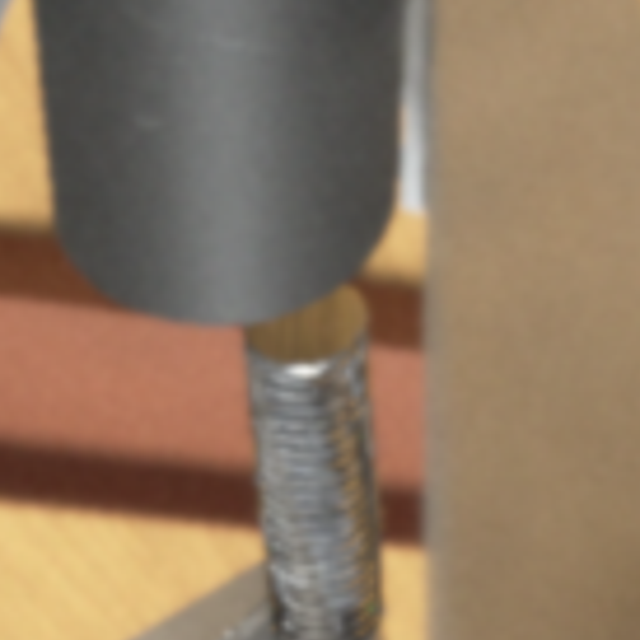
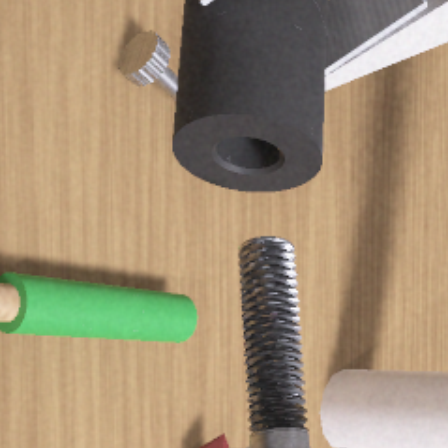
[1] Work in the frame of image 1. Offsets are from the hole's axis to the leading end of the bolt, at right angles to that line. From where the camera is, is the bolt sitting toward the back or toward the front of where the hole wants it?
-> front
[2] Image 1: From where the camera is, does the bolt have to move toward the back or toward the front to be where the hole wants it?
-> back
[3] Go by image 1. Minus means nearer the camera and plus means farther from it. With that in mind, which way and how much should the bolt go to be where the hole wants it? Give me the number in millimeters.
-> +0.6 mm
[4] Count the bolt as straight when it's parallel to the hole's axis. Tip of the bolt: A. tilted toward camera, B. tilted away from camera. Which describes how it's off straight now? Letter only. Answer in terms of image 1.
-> B
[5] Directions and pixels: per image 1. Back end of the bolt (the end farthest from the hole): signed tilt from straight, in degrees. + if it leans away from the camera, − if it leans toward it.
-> -5°
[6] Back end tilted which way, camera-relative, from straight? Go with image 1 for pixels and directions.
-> Toward the camera.
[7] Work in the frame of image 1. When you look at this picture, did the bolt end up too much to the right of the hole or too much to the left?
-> right
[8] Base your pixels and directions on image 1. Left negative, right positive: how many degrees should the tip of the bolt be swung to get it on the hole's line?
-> 3°
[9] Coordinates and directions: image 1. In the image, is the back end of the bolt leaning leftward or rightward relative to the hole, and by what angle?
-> Rightward, 3°
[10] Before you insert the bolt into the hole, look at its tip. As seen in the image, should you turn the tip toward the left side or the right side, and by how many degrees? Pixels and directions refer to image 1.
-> The right side, 3 degrees
